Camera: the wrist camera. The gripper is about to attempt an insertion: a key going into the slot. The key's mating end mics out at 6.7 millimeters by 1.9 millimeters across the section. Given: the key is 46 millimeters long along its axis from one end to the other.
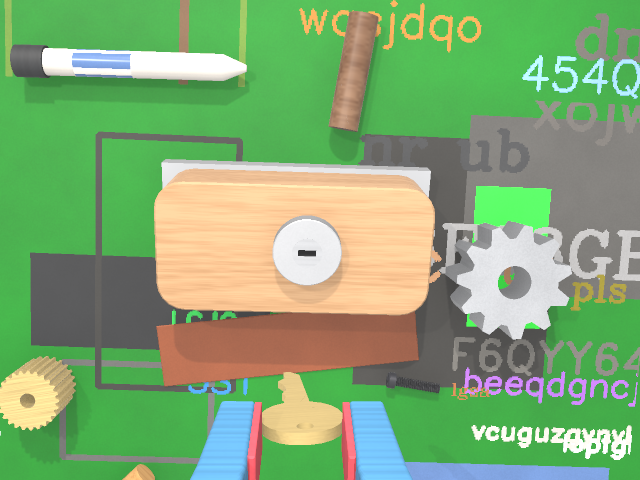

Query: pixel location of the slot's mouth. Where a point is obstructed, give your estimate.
(307, 253)
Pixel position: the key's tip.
(286, 375)
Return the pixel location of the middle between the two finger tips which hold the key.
(302, 425)
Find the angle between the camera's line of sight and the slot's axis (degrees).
18 degrees
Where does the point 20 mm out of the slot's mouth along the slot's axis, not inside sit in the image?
(307, 269)
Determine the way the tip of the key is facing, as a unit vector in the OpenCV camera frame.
[-0.15, -0.11, 0.98]
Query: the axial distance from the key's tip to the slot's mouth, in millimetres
85 mm
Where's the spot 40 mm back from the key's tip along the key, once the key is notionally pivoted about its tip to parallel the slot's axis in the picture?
(282, 457)
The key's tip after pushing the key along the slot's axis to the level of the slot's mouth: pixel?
(291, 276)
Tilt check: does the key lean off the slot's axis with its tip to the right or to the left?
Left
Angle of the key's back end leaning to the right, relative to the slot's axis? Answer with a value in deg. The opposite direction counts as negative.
7
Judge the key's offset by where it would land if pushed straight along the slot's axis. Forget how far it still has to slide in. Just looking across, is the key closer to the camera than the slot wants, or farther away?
farther away
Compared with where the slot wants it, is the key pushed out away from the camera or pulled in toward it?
Pushed out
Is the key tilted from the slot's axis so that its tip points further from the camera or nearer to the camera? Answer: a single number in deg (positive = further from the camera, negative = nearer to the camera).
11
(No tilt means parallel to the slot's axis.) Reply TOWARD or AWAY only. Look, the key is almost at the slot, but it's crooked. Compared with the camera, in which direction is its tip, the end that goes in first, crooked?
AWAY
